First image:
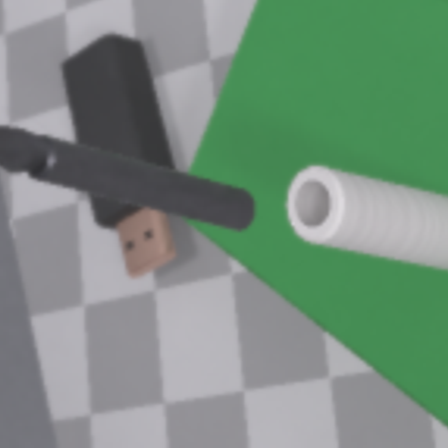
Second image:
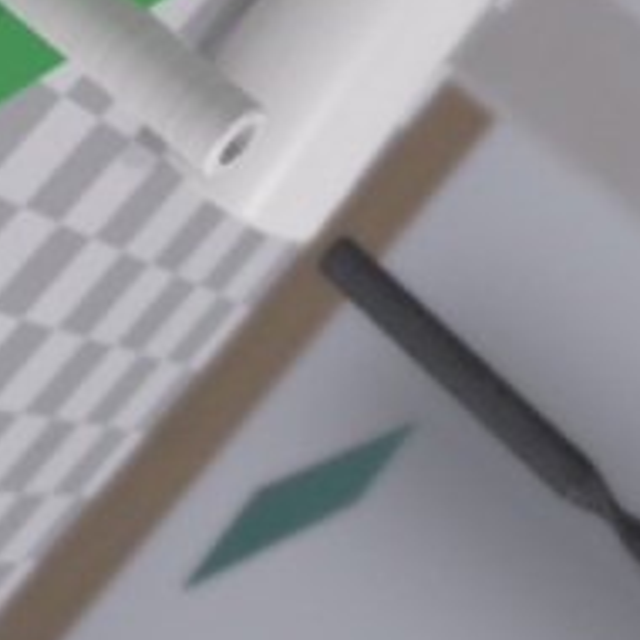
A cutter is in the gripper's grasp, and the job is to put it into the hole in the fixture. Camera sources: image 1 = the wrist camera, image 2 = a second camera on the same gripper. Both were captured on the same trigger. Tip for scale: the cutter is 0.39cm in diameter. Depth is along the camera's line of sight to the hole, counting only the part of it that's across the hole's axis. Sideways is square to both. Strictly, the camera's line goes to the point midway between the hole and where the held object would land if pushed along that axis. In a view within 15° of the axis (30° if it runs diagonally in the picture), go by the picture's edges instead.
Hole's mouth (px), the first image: (312, 203)
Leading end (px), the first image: (242, 210)
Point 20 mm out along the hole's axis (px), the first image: (171, 172)
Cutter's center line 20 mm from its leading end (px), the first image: (97, 172)
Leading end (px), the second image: (330, 250)
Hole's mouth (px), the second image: (238, 143)
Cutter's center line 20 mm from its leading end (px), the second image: (510, 417)
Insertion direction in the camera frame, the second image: [-0.78, -0.60, 0.19]
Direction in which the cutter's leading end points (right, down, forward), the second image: [-0.75, -0.64, 0.18]
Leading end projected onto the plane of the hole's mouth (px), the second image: (216, 154)
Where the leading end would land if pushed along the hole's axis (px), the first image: (330, 228)

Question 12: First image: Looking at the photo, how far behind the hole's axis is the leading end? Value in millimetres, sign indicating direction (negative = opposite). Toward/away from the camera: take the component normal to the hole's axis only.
-2.6

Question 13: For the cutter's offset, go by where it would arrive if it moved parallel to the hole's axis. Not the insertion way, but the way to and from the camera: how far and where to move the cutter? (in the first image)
2.6 mm farther from the camera

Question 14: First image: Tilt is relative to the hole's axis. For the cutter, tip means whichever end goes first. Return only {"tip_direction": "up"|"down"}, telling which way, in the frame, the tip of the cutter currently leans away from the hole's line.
{"tip_direction": "down"}

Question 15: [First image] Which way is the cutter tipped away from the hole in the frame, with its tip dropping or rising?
dropping

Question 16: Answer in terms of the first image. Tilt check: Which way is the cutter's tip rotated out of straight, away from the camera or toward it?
The tip is rotated 3° away from the camera.

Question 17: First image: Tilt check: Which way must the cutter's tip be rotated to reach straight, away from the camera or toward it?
The tip must be rotated 3° toward the camera.
